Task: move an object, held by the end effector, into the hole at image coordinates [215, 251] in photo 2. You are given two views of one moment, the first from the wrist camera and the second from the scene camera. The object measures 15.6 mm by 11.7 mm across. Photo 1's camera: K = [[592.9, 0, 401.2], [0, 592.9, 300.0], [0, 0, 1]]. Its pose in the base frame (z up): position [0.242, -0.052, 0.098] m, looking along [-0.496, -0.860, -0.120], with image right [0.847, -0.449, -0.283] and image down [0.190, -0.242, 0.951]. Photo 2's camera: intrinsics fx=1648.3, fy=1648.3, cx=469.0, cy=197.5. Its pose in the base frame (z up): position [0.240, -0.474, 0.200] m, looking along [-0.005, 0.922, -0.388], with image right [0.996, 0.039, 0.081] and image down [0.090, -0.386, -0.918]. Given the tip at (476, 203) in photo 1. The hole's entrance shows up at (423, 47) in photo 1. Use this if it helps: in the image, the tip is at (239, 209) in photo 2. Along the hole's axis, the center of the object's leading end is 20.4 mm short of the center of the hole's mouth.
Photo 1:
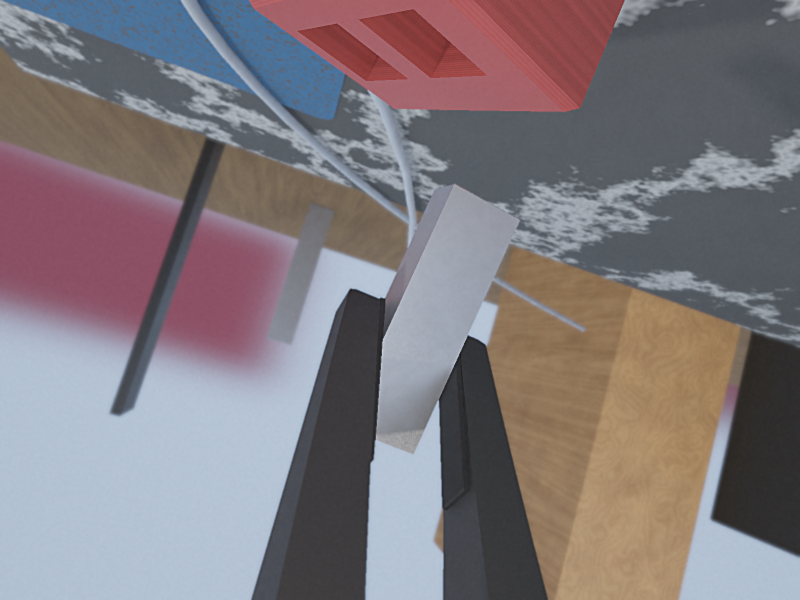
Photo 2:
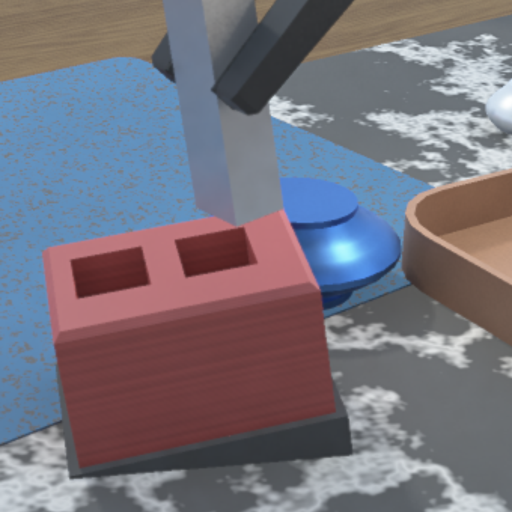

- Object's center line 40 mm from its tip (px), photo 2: (212, 25)
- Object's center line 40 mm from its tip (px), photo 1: (395, 381)
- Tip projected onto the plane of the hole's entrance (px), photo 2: (252, 294)
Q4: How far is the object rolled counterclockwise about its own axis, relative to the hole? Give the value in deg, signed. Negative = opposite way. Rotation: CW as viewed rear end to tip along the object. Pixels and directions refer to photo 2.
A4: +24.6
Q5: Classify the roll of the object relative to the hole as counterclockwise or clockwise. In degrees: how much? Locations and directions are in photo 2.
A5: Counterclockwise, 24.6 degrees
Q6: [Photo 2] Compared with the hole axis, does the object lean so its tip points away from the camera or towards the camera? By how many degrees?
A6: Towards, 2.7 degrees
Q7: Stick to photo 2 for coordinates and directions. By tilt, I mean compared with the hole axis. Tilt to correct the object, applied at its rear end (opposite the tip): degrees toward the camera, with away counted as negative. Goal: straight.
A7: 2.7°
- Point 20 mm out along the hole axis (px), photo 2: (202, 171)
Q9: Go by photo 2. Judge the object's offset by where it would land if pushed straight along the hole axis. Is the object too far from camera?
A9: No
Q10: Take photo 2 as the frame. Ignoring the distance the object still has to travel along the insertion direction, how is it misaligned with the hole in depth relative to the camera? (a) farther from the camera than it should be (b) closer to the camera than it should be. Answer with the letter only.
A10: b
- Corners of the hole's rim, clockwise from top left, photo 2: (174, 239), (243, 226), (258, 263), (185, 278)
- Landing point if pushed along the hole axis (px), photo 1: (514, 112)
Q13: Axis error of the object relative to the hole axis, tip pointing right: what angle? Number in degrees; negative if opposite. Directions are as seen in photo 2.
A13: +0.2
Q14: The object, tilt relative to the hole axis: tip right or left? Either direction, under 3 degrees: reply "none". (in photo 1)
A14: none
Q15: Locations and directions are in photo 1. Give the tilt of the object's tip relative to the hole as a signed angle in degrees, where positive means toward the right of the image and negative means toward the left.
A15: +2.1°
